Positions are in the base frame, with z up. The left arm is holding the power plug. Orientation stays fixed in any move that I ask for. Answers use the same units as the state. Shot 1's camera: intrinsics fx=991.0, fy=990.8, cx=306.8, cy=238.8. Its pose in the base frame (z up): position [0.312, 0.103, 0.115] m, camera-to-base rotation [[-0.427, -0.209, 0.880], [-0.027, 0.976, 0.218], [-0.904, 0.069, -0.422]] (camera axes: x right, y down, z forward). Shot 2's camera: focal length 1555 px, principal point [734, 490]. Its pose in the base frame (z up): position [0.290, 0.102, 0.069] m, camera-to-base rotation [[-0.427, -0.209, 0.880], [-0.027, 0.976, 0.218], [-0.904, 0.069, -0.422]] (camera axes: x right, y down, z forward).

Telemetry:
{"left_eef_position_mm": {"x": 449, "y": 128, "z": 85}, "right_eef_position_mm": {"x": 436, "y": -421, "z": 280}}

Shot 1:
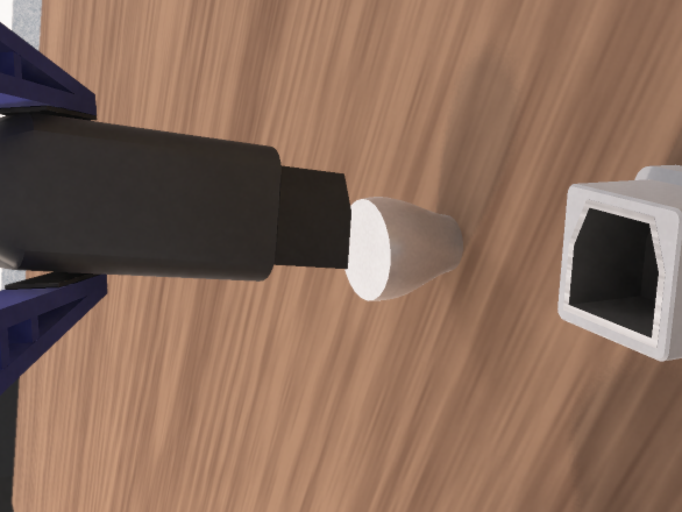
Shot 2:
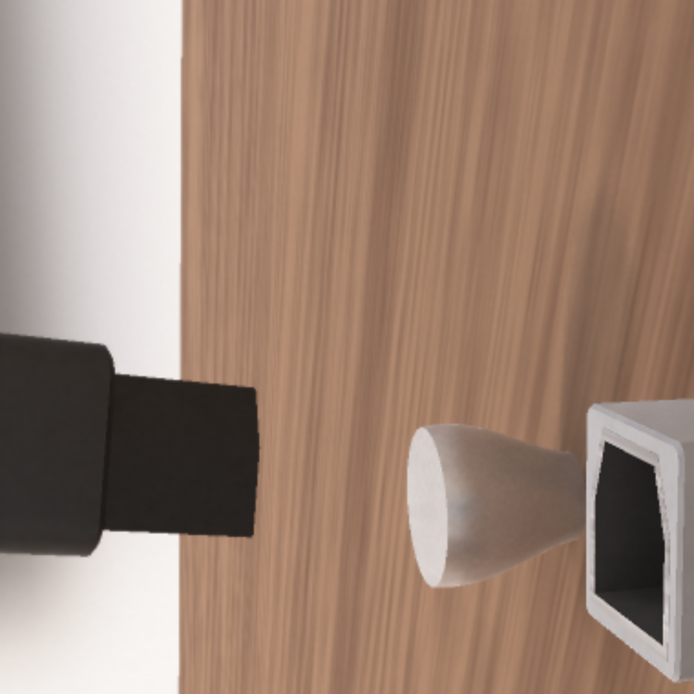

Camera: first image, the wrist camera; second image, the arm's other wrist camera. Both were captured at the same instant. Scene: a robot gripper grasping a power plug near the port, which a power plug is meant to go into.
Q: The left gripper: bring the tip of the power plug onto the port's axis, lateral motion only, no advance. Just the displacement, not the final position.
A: {"x": -33, "y": 2, "z": 0}

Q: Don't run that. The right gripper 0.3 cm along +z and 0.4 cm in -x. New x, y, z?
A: {"x": 432, "y": -421, "z": 283}
